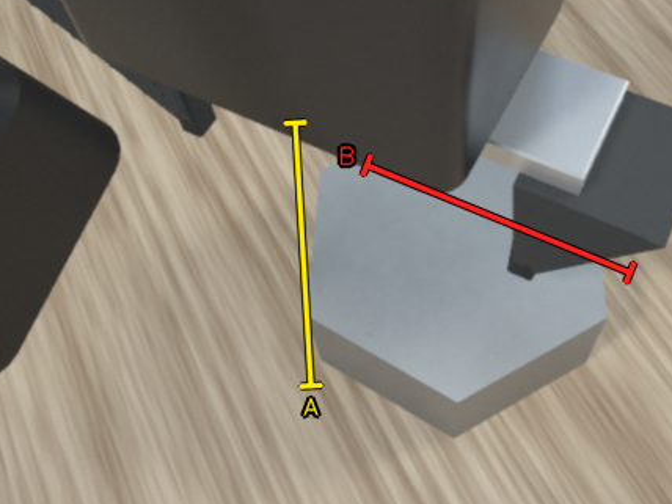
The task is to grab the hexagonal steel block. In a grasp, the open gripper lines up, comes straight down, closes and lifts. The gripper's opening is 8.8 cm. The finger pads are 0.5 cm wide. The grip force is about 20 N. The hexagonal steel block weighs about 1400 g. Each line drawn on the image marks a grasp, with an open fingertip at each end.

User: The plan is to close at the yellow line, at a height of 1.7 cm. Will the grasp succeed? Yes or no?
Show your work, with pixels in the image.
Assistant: Open fingertips: (295, 123) and (311, 385)
Way in: clear.
The fingers overlap it by 1.7 cm from their tips.
They only catch its edge, so the first finger pushes it aside.
Answer: No
